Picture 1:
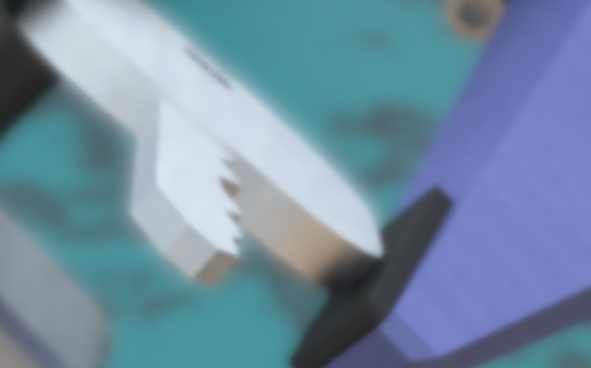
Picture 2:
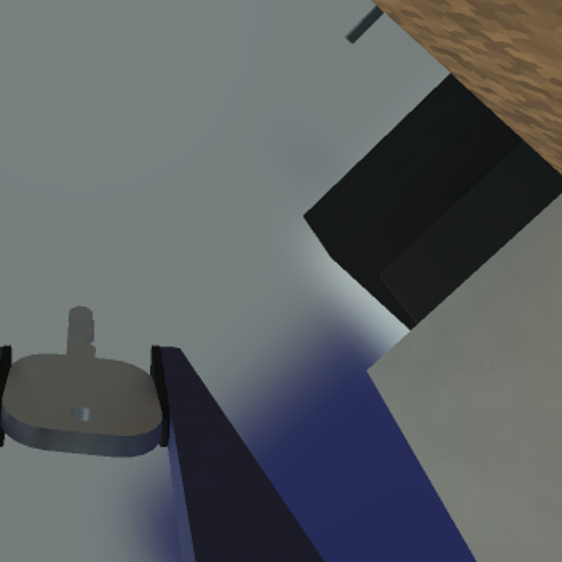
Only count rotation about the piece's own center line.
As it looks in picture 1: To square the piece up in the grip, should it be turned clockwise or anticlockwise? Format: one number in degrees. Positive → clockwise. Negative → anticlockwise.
5.2
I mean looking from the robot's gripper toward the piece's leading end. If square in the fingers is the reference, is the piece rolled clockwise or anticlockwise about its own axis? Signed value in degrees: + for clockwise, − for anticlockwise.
5.2
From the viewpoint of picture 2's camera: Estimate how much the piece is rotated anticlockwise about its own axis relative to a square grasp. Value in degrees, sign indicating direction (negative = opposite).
-5.2
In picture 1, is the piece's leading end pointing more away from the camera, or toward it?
toward
